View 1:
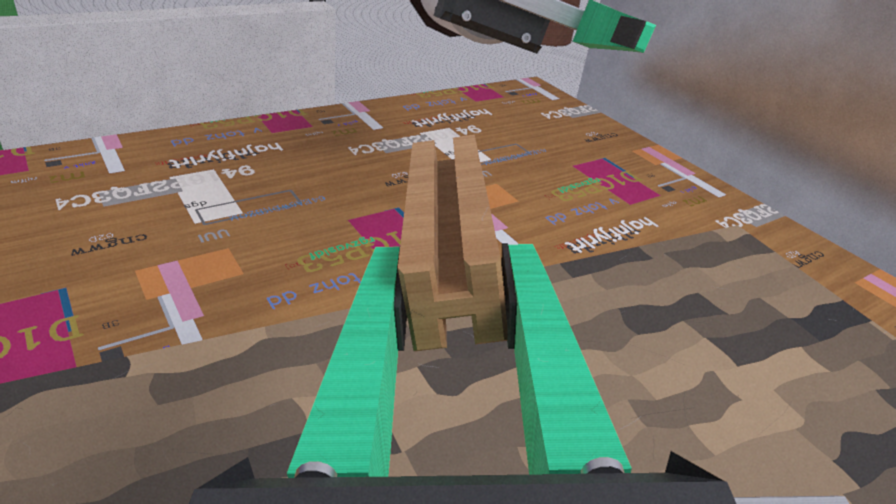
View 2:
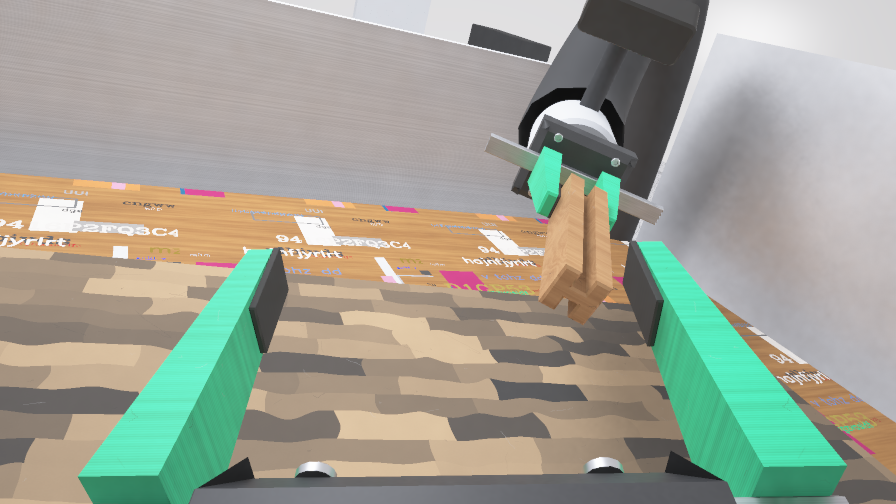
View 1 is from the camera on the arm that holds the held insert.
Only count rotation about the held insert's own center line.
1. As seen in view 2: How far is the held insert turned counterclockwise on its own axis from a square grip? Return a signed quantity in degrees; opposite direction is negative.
-6

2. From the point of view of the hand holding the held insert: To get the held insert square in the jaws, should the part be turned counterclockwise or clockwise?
clockwise
